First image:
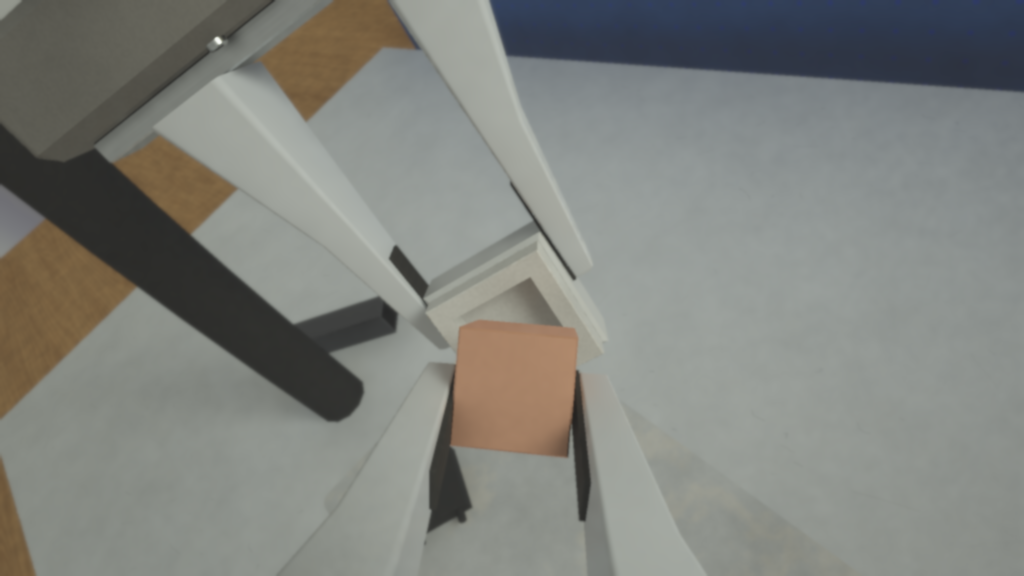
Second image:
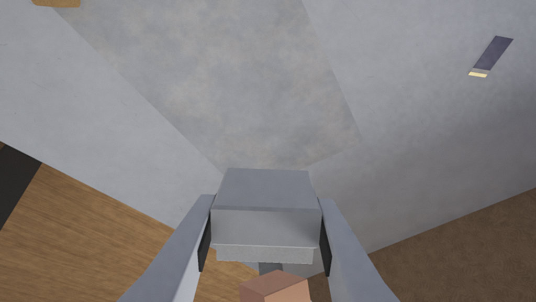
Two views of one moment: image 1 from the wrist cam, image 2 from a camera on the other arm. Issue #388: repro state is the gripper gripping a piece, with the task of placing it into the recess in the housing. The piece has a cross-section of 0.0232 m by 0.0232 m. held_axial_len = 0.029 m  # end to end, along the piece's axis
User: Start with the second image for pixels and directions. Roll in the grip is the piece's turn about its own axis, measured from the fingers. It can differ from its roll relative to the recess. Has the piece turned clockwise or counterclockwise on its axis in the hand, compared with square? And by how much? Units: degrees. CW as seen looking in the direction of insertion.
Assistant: Clockwise, 1 deg

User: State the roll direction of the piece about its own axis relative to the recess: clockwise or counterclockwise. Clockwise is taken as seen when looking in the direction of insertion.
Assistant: Clockwise

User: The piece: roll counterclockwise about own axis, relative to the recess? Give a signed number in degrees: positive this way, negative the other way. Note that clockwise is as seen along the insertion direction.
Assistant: -35

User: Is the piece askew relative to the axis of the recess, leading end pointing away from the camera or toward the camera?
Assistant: Away

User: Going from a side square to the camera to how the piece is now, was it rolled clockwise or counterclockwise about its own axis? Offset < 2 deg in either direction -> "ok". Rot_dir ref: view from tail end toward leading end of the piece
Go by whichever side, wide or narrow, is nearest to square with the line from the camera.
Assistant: Clockwise
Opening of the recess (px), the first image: (515, 334)
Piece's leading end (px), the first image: (522, 371)
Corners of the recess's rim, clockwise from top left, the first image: (452, 320), (530, 276), (577, 347), (501, 386)
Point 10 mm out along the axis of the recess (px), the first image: (513, 352)
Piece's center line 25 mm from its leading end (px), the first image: (514, 388)
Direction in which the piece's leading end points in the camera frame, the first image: [0.08, 0.00, 1.00]
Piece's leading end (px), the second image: (271, 281)
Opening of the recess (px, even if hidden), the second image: (265, 235)
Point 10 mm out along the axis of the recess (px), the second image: (264, 255)
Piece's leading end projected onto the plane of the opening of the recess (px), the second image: (273, 236)
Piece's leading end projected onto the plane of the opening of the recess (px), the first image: (525, 326)
